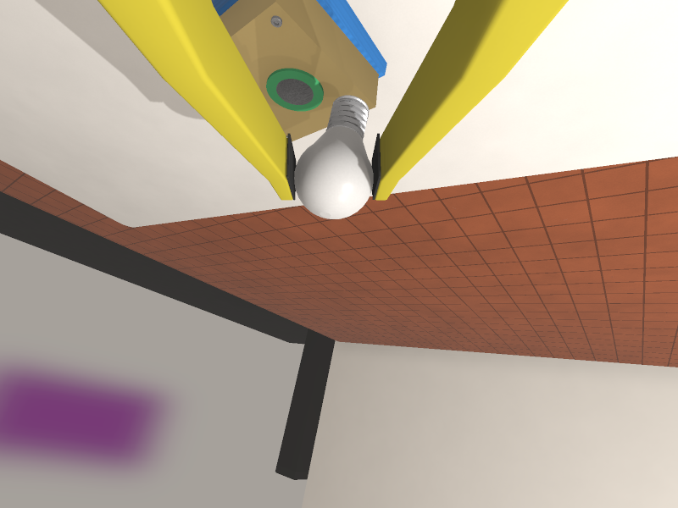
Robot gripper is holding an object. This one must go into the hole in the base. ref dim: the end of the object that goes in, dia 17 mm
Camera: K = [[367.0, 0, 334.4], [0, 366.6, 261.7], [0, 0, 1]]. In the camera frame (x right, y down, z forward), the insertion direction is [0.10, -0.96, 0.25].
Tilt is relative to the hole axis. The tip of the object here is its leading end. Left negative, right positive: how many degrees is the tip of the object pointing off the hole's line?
6°
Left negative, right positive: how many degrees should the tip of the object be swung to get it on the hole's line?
-6°
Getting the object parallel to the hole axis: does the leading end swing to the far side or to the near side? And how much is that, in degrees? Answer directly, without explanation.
near side, 2 degrees
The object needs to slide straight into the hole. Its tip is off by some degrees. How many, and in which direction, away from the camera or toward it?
2 degrees, away from the camera.
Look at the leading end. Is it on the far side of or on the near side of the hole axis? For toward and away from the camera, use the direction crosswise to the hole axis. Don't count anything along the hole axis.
near side
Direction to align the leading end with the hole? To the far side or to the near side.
far side
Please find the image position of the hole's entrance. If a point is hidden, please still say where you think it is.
[294, 92]
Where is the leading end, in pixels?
[351, 108]
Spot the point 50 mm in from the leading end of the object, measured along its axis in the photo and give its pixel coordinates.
[327, 207]
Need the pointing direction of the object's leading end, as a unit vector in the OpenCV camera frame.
[0.21, -0.93, 0.30]
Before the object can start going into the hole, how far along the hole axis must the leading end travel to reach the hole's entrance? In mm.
12 mm
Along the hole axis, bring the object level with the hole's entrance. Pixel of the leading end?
[353, 85]
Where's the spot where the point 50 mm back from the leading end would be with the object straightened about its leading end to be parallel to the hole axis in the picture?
[340, 211]
